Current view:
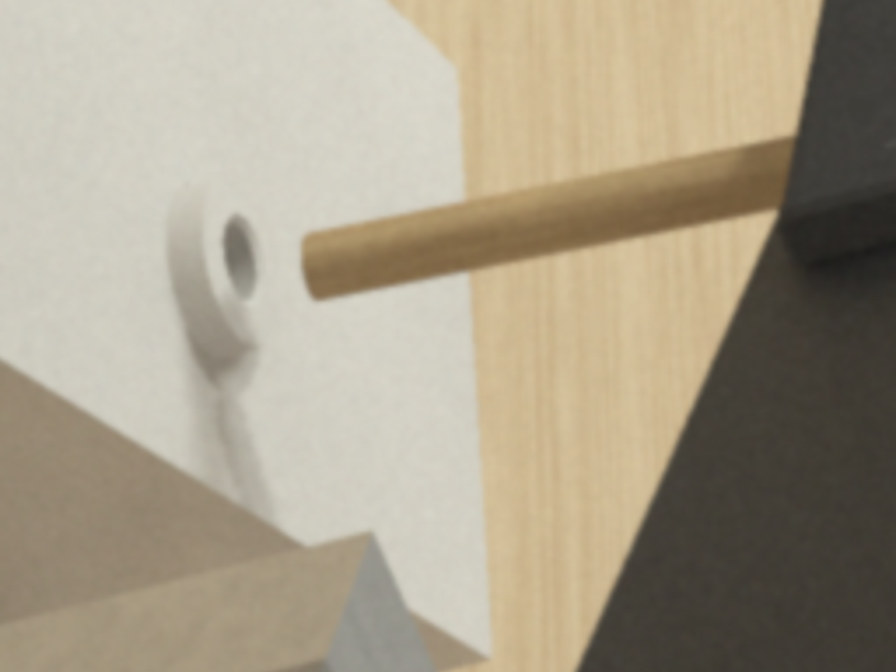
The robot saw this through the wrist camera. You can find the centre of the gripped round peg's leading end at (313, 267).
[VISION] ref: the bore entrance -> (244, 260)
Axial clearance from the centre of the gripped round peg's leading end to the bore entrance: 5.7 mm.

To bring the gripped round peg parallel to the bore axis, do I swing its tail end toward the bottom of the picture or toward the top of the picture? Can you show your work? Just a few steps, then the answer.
Tip at (313, 267)
30 mm back along its center line: (756, 178)
If it were straight, that would be at (744, 152)
The difference has a component of 28.1 px toward the bottom of the picture
At about 15.48 px/mm, that's 28.1 / 15.48 = 1.8 mm
Its tail end leans asin(1.8 / 30) = 3° that way, so its tip points toward the top of the picture
Final answer: up
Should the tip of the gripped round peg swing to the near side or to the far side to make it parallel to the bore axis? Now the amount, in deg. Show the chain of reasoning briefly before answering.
Tip at (313, 267)
30 mm back along its center line: (756, 178)
If it were straight, that would be at (744, 152)
The difference has a component of 7.3 px to the far side
At about 3.86 px/mm, that's 7.3 / 3.86 = 1.9 mm
Its tail end leans asin(1.9 / 30) = 4° that way, so its tip points to the near side
Final answer: far side, 4°
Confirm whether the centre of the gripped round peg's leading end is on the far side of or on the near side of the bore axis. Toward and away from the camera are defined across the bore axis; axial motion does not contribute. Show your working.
Tip at (313, 267), bore at (244, 260)
Gap along the axis ≈ 5.7 mm
Pushed straight in, it lands at (232, 288)
Its miss has a component of 17.4 px to the near side
Scale that way ≈ 6.29 px/mm
Offset = 17.4 / 6.29 = 2.8 mm
Final answer: near side
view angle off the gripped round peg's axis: 71°
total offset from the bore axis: 3.2 mm
